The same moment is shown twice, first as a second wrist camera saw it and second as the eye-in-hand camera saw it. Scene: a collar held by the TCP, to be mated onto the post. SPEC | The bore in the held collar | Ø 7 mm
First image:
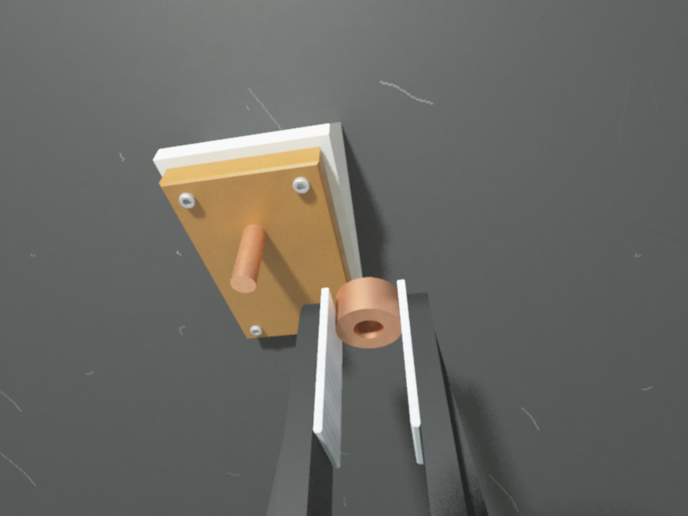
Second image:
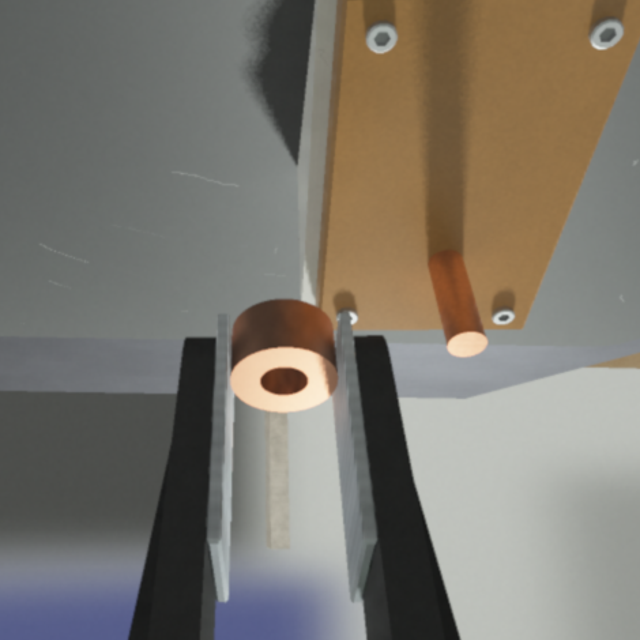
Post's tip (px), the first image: (243, 284)
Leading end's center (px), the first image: (367, 297)
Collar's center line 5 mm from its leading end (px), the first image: (368, 314)
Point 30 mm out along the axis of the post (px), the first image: (217, 398)
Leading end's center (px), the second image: (282, 331)
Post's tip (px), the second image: (467, 344)
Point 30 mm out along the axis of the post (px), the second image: (515, 524)
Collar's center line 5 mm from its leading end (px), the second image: (283, 357)
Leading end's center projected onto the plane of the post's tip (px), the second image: (282, 318)
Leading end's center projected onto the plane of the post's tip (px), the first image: (367, 289)
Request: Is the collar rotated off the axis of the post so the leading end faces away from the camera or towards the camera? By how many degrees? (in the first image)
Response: 0°
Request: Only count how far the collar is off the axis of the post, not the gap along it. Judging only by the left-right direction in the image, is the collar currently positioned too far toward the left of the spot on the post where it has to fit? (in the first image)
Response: No
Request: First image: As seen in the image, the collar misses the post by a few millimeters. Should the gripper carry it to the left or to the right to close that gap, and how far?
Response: To the left, 30.4 mm
